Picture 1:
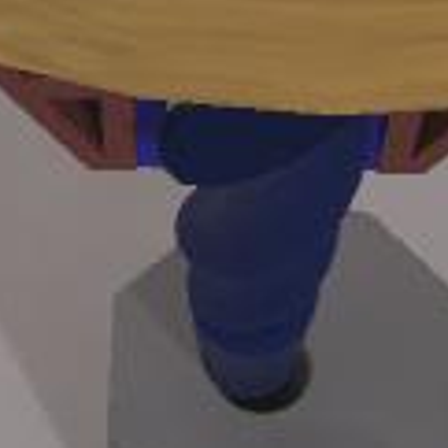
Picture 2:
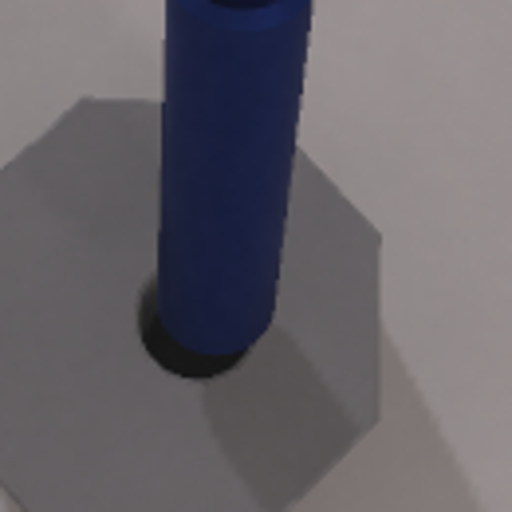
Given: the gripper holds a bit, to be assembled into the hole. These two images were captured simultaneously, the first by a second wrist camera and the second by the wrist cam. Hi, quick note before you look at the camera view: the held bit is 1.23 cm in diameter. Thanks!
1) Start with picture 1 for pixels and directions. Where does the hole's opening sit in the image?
(262, 366)
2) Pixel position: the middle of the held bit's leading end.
(248, 350)
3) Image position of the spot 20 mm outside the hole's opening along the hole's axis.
(269, 290)
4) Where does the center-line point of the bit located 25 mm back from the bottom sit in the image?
(250, 328)
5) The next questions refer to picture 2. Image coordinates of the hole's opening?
(197, 317)
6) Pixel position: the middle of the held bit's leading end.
(215, 305)
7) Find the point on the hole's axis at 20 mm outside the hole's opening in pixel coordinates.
(196, 297)
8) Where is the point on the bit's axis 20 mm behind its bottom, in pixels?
(223, 207)
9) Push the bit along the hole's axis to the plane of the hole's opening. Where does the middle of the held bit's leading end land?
(215, 311)
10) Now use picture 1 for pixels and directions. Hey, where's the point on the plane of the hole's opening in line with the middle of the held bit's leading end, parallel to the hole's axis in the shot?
(247, 370)
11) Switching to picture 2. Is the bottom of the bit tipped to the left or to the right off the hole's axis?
left
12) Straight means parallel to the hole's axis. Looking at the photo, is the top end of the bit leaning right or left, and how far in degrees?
Right, 2°
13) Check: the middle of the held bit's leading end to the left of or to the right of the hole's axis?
right
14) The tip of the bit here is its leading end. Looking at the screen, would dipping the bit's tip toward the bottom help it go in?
No
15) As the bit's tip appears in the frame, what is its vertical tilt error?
Tip tilted down
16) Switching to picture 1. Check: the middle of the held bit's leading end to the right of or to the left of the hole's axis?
left
